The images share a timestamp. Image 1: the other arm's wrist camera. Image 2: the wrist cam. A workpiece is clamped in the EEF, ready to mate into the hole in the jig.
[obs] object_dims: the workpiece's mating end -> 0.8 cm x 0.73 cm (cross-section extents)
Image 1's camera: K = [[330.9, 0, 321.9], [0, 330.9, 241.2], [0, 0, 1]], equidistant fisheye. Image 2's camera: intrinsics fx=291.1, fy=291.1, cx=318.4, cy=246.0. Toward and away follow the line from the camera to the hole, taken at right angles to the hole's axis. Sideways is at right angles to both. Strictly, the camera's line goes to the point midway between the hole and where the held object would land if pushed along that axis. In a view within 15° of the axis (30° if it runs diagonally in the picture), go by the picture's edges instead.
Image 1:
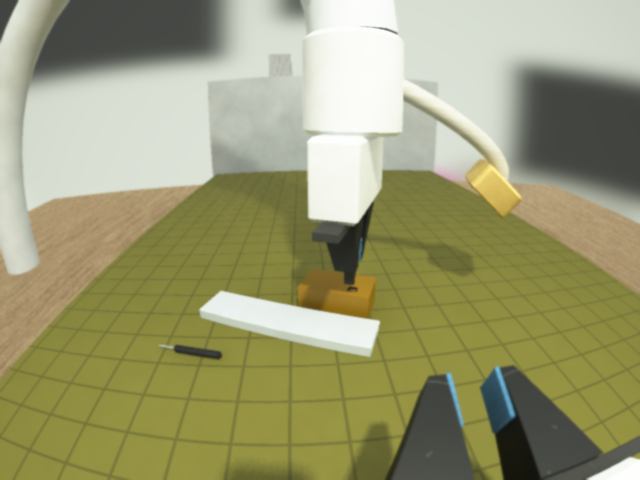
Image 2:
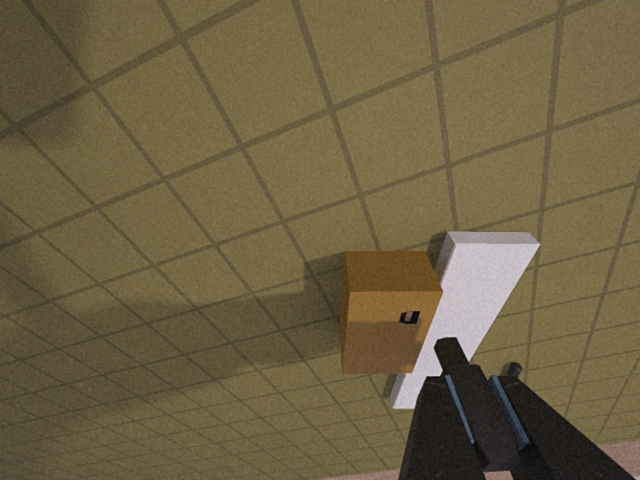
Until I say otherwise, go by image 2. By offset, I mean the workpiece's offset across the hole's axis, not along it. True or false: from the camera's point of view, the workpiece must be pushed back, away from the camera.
False
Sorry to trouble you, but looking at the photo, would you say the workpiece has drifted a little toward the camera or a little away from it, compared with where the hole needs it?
away
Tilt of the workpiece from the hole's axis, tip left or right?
left
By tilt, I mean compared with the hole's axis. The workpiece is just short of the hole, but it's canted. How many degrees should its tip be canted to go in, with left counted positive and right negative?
-3°
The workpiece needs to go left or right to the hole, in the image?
Left
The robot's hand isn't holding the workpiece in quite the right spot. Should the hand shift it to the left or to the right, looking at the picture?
It should shift it to the left.
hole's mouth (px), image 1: (352, 289)
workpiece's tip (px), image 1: (349, 282)
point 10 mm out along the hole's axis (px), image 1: (353, 278)
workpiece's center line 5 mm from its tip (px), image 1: (350, 277)
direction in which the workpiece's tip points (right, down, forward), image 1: [0.02, 0.91, 0.42]
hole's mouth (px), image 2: (409, 317)
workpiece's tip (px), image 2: (444, 342)
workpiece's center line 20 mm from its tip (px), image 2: (467, 395)
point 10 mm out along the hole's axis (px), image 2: (415, 338)
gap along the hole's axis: 12.0 mm
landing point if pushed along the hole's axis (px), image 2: (434, 317)
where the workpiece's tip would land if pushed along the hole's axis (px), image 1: (349, 295)
